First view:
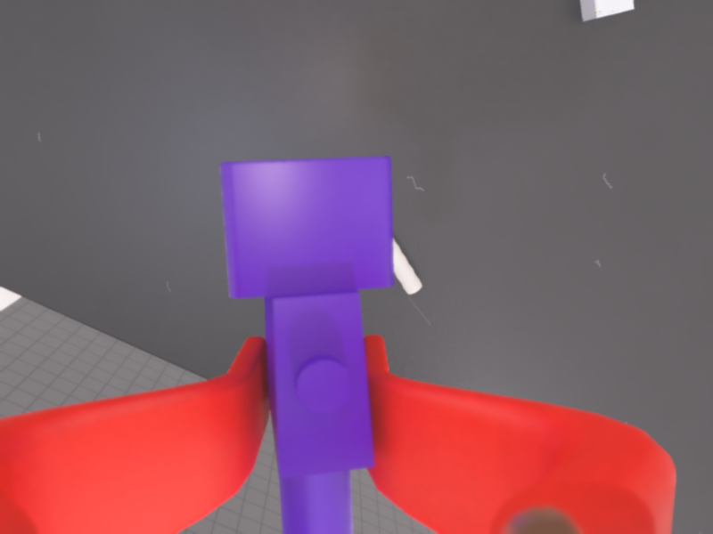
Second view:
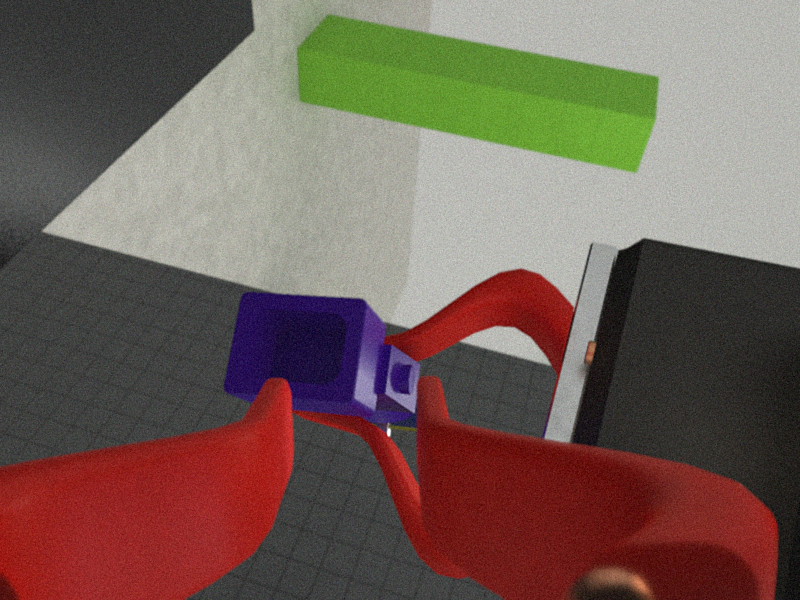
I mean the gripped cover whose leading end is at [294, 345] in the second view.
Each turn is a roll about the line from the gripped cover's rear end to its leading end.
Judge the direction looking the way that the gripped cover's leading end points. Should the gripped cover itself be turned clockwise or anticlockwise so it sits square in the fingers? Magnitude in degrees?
10 degrees anticlockwise
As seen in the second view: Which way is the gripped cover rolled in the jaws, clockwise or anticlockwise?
Anticlockwise
